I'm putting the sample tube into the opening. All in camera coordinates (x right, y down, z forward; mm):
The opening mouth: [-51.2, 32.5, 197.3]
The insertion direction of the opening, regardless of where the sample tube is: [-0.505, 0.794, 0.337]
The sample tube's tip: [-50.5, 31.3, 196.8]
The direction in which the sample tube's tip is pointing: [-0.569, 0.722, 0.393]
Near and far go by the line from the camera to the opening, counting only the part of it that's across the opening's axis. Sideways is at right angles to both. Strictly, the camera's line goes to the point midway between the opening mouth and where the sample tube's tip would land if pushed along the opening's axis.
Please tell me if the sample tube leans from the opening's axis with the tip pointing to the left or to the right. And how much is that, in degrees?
Left, 5°

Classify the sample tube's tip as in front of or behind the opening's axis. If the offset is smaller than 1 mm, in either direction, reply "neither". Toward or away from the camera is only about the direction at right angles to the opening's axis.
neither

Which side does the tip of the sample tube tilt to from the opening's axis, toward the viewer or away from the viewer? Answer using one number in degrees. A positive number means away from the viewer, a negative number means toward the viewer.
4
